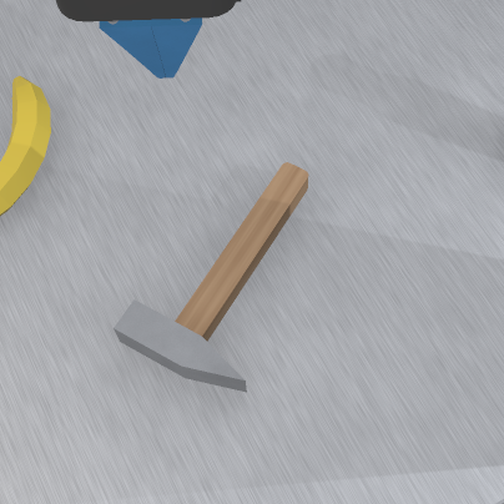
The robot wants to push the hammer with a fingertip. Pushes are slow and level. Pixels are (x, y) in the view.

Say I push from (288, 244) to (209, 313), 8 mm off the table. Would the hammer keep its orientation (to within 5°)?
No.
